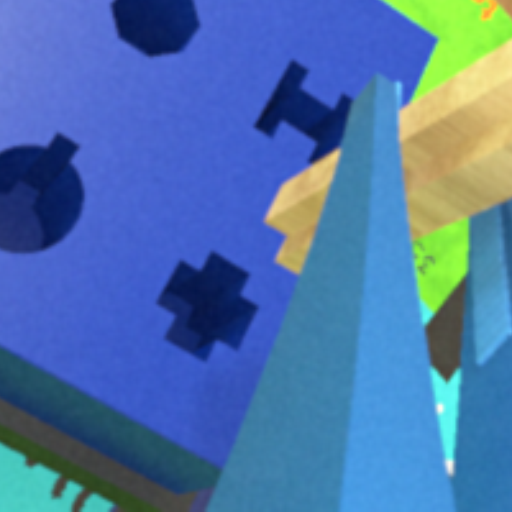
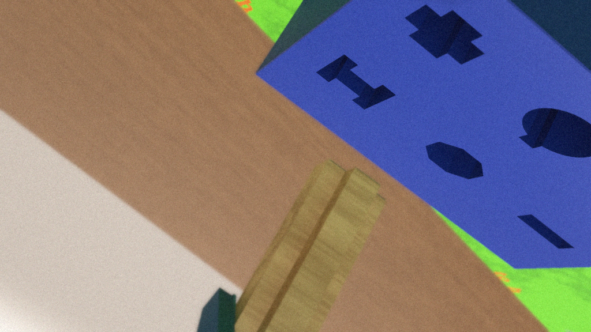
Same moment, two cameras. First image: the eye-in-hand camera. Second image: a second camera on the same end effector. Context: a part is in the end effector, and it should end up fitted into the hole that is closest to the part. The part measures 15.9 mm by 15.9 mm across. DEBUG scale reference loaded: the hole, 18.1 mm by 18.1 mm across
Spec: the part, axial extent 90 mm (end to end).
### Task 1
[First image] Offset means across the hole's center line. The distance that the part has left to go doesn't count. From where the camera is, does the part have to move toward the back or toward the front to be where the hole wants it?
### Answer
front
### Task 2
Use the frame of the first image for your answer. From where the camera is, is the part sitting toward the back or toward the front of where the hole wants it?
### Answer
back
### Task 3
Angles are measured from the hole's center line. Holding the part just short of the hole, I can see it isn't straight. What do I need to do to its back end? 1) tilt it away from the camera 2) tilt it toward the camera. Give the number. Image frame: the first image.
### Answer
1
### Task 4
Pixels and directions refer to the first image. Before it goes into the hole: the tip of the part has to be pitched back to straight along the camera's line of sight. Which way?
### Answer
Toward the lens
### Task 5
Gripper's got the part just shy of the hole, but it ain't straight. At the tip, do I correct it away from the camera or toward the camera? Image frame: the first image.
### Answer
Toward
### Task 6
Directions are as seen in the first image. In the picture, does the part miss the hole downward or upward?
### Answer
It misses upward in the picture.
